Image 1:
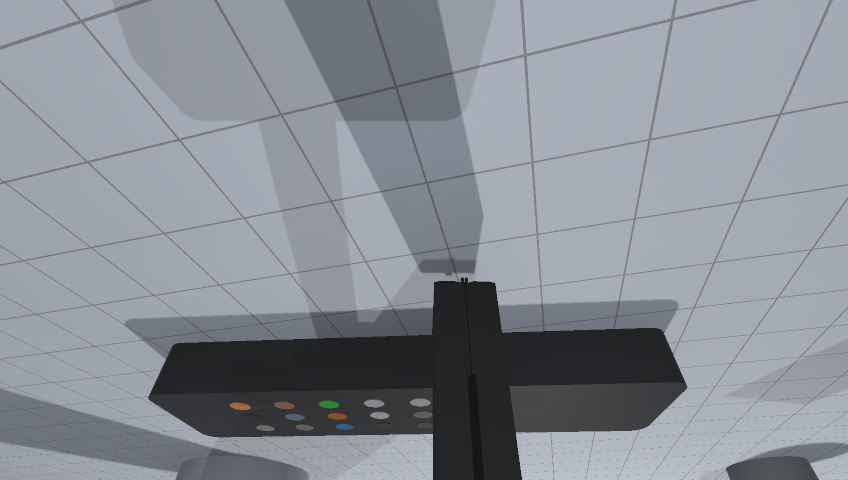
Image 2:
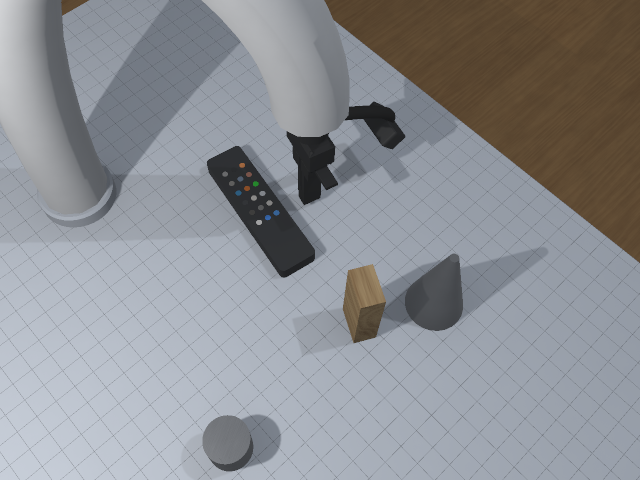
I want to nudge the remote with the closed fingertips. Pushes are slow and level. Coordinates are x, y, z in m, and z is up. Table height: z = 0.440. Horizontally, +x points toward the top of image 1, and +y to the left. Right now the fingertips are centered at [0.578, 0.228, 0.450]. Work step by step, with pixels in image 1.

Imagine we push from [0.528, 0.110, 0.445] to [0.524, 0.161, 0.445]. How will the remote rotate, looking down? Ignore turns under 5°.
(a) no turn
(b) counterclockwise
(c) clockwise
Center of mass: [412, 388]
Path: [771, 369] to [629, 372]
The line of the push goes through the center of mass.
That leaves almost no lever to turn it.
Answer: a
